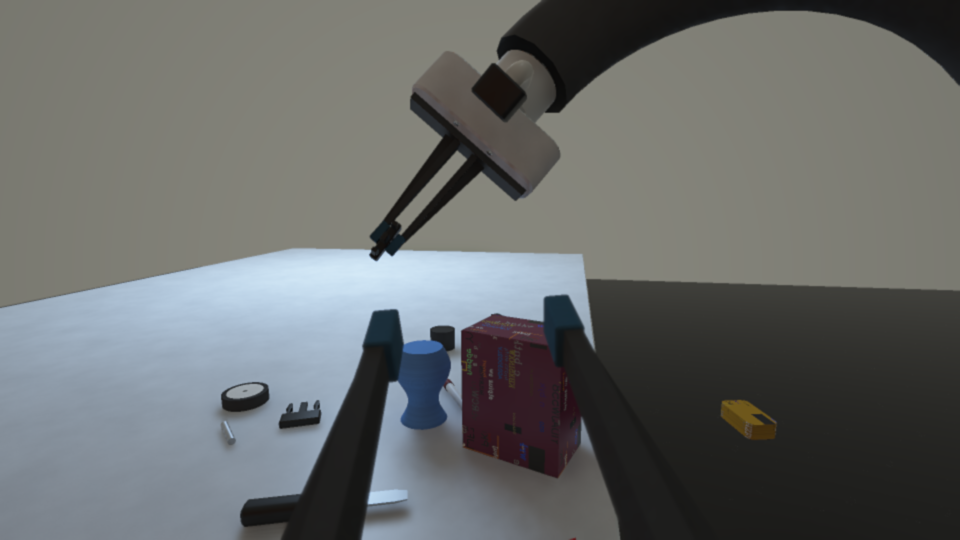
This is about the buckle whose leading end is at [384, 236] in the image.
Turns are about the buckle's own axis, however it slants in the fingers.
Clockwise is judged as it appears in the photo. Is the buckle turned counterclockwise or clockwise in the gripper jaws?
Counterclockwise
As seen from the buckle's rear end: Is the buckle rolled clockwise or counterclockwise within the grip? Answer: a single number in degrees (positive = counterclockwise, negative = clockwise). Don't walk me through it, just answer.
-4
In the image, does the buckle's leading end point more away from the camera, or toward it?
Toward
